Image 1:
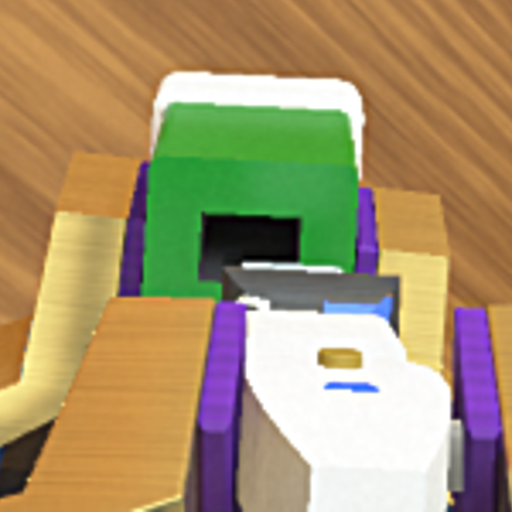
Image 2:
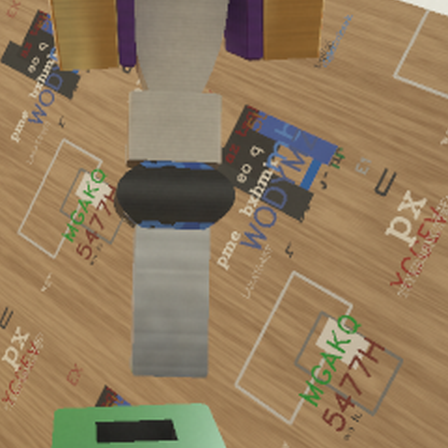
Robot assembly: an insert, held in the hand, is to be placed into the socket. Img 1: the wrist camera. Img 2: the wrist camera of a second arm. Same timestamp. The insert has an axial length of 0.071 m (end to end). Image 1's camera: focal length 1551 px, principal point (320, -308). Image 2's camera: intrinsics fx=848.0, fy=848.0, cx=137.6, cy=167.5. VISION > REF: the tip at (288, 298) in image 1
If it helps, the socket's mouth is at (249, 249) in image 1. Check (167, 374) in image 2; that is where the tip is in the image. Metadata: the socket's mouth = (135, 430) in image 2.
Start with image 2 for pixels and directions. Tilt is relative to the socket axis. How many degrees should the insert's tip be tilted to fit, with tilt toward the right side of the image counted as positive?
2°
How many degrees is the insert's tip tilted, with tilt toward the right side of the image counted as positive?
-2°
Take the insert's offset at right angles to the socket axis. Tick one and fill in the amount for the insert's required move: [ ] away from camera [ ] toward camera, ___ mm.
Away from camera, 1.3 mm
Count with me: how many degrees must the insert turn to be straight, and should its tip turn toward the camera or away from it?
14 degrees, away from the camera.
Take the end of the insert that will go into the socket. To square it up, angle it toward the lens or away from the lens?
Away from the lens
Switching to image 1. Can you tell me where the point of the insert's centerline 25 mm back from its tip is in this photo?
(307, 347)
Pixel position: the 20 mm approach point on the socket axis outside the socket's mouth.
(244, 326)
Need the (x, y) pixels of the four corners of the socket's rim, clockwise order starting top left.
(201, 212), (302, 217), (298, 286), (197, 281)
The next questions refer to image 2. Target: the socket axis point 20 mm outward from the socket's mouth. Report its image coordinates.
(134, 294)
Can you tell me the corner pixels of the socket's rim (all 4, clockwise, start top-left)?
(95, 422), (171, 419), (178, 440), (96, 443)
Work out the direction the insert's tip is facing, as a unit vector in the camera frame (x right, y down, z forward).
[-0.03, 0.99, -0.16]
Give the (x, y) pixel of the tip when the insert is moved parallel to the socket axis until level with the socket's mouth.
(168, 434)
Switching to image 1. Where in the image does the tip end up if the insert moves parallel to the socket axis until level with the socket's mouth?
(288, 266)
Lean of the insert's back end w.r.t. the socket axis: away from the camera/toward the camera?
toward
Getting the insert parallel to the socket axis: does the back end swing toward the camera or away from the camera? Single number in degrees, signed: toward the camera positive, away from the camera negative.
-13
